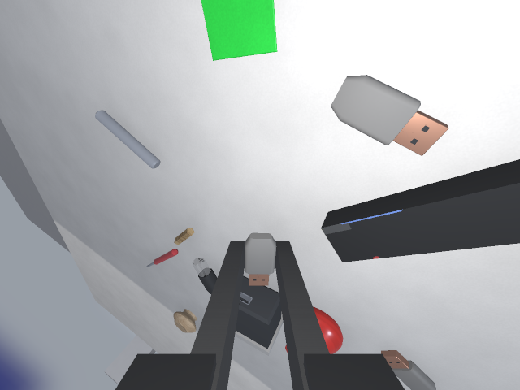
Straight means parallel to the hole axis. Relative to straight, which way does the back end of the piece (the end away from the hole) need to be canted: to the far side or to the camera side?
Camera side

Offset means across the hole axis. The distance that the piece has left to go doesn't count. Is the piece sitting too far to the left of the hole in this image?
No

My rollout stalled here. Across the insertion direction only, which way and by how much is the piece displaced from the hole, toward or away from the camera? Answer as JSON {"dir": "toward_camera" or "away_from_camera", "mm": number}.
{"dir": "toward_camera", "mm": 10.3}

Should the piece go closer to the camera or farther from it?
Farther

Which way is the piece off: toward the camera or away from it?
Toward the camera, 10.3 mm.

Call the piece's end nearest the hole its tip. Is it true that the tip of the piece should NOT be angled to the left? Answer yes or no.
yes

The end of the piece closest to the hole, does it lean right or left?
It leans left.

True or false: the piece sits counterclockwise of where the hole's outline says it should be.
True.
